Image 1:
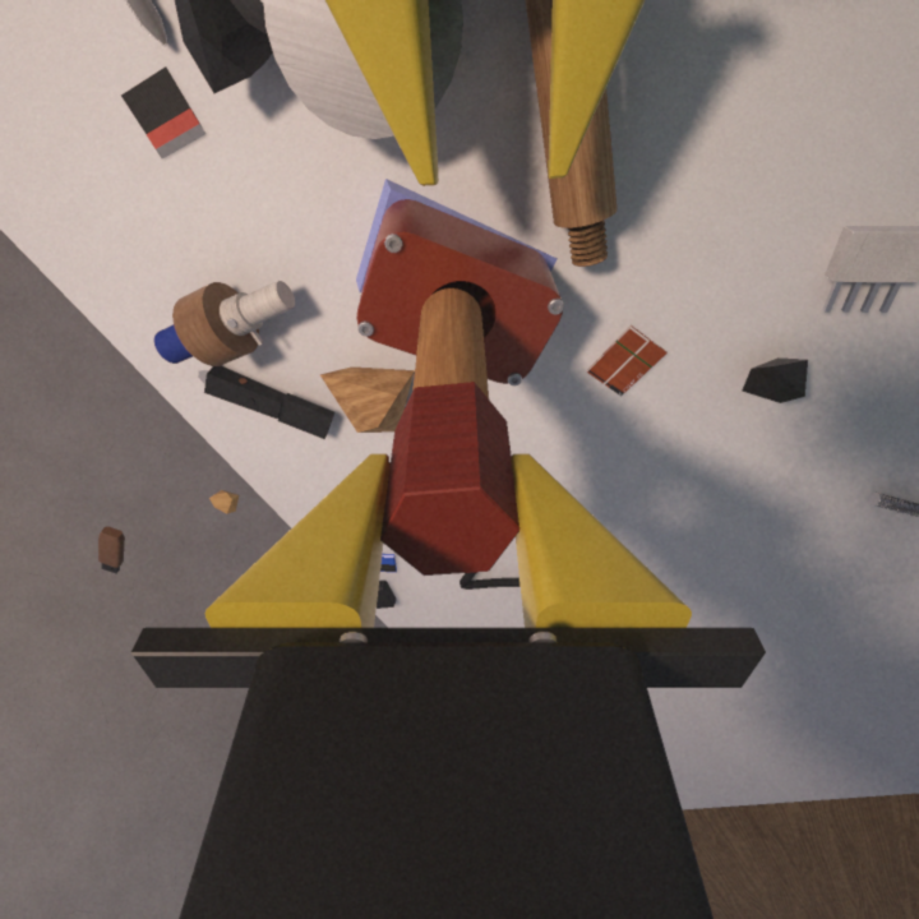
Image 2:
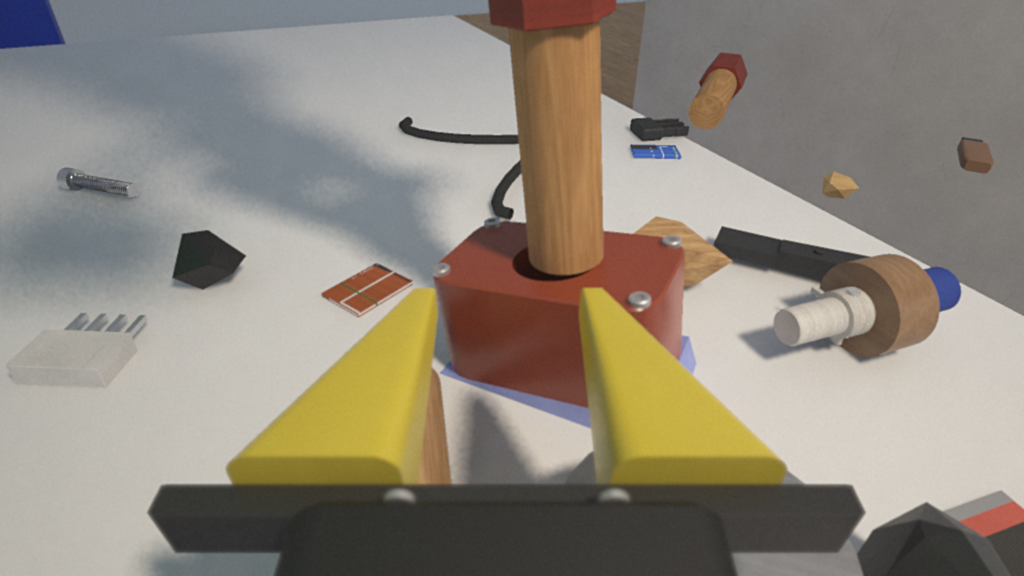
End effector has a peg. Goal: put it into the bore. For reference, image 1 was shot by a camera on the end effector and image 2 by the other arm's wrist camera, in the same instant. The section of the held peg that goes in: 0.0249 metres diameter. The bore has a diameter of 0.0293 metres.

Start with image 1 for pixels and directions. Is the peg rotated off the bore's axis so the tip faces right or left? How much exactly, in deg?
Right, 1 degree
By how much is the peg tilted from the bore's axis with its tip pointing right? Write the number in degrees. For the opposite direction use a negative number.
1
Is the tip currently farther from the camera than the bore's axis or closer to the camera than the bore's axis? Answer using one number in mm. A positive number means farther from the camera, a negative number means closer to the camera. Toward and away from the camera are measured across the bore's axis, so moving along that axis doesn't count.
0
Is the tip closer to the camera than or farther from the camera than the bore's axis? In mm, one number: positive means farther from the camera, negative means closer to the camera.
0
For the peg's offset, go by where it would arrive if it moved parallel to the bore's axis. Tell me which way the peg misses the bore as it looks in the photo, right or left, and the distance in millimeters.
Left, 4 millimeters
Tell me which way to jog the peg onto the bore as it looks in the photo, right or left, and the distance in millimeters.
Right, 4 millimeters
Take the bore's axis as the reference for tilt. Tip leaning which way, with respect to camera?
Away from the camera.
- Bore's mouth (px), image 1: (460, 315)
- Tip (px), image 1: (451, 318)
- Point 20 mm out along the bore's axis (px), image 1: (462, 339)
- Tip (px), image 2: (566, 255)
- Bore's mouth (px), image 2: (555, 259)
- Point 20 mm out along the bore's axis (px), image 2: (550, 204)
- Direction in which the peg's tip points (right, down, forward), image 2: [0.10, 0.84, 0.54]
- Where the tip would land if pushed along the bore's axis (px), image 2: (566, 257)
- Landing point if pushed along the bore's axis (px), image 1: (451, 316)
